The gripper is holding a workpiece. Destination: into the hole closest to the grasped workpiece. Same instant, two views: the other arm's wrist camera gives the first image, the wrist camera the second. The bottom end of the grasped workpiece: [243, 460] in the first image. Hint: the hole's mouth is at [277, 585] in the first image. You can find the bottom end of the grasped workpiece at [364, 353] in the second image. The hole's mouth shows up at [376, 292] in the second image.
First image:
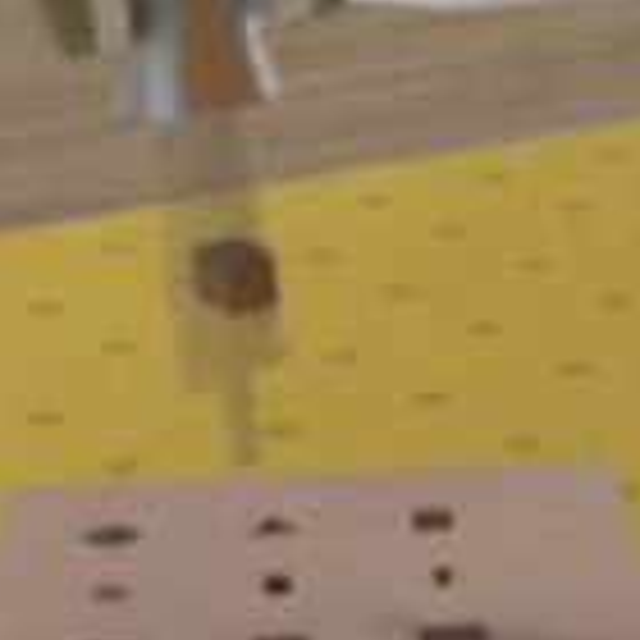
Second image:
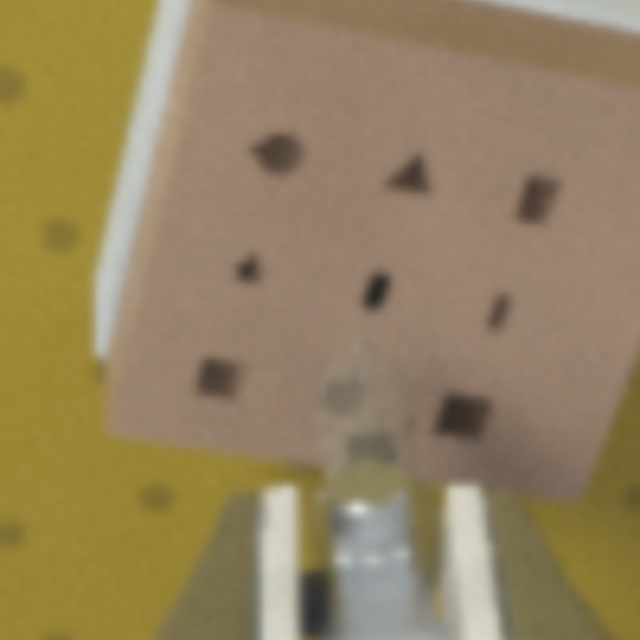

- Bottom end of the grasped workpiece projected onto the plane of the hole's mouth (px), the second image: [351, 295]
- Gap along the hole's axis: 10 mm
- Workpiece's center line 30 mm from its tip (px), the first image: [191, 56]
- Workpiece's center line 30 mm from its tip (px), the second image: [378, 561]
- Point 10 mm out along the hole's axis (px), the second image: [390, 350]
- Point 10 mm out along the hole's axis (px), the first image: [273, 453]
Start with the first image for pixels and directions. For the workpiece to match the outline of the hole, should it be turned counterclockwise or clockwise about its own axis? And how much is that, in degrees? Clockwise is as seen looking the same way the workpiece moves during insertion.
Unclear from this view: probably between 31 deg clockwise and 9 deg counterclockwise. A closer look or another angle would help.
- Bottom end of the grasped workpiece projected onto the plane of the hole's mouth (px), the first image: [247, 590]
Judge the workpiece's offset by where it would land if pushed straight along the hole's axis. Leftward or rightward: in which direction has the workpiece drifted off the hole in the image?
Leftward
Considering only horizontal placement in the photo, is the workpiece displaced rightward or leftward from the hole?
It's displaced leftward.
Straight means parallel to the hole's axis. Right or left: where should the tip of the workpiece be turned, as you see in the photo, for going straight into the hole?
left
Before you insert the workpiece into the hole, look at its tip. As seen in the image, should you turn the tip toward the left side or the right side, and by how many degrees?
The left side, 5 degrees
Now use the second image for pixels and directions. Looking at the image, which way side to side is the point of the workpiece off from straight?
Right
